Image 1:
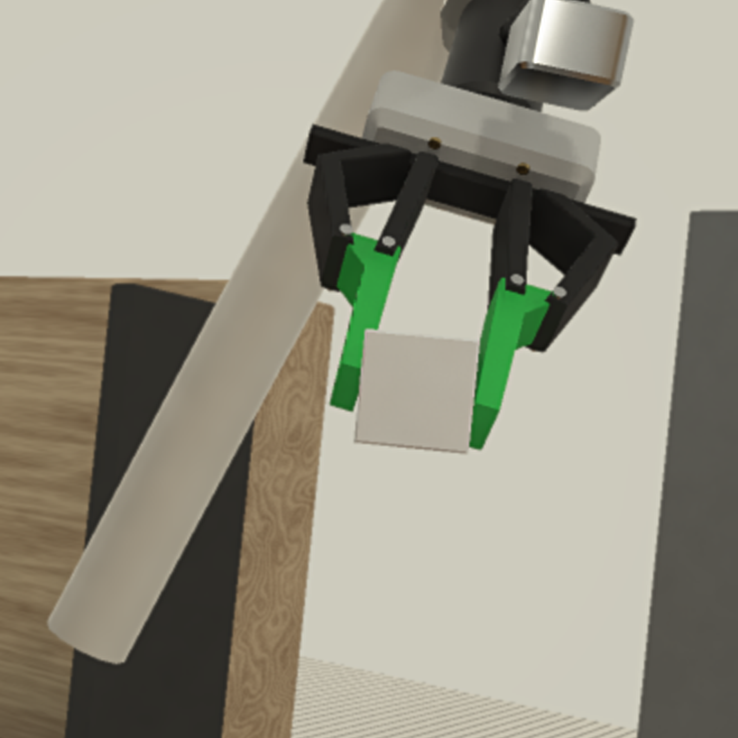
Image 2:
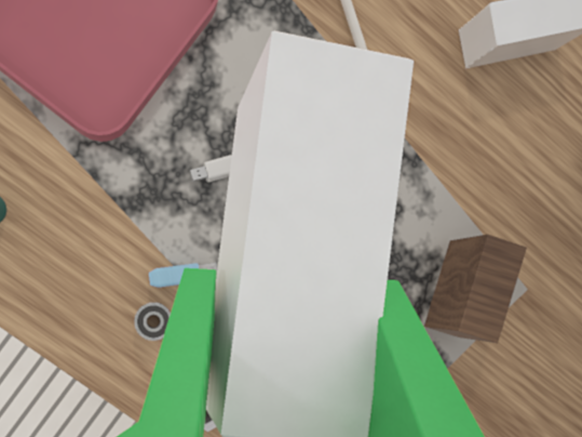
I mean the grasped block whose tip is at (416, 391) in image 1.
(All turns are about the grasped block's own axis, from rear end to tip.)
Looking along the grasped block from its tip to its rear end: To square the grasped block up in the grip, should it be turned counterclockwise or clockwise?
clockwise
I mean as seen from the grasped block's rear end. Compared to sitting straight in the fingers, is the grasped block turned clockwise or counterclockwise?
clockwise
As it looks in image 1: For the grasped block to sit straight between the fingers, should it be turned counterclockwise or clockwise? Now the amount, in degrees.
11° clockwise
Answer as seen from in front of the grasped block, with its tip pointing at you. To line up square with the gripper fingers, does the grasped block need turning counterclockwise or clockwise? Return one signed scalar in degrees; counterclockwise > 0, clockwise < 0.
-11
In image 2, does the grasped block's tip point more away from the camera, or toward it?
away
